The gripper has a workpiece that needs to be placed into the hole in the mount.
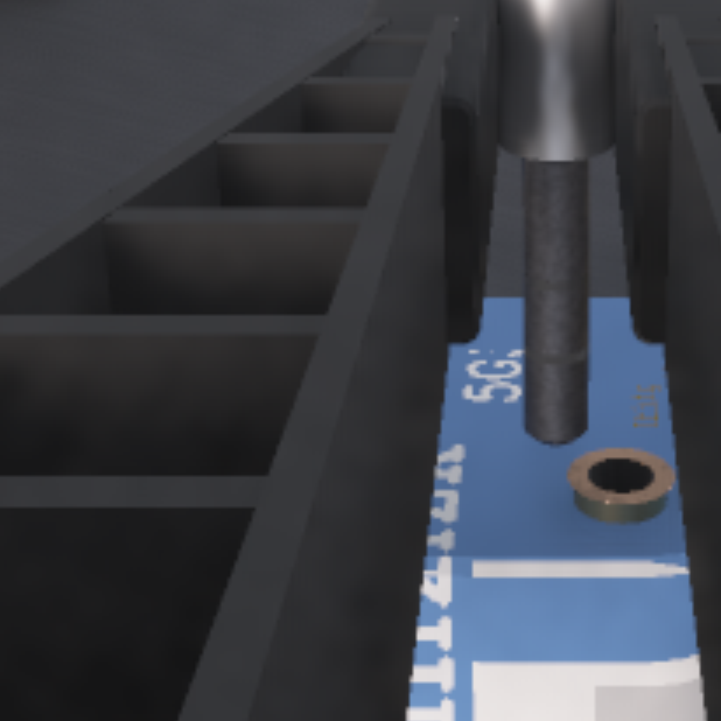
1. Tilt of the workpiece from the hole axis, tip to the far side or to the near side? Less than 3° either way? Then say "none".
none
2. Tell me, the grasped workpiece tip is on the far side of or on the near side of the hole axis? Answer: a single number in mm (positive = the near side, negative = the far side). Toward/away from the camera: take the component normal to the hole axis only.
3.3
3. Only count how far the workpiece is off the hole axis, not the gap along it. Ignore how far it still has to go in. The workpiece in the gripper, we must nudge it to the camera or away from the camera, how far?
Away from the camera, 3.3 mm.
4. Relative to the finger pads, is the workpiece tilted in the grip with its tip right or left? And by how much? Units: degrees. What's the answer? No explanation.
0°
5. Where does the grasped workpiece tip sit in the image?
(555, 434)
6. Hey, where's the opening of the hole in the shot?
(620, 475)
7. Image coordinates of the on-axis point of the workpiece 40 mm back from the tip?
(556, 37)
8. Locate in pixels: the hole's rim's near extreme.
(621, 493)
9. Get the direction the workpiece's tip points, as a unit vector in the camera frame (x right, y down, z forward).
[0.00, 0.96, 0.27]
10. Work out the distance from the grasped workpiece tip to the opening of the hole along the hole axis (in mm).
6.3 mm
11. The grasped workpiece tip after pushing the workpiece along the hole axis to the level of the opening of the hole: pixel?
(555, 491)
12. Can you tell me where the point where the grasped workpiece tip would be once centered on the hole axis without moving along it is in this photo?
(621, 419)
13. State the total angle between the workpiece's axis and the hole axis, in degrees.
0°
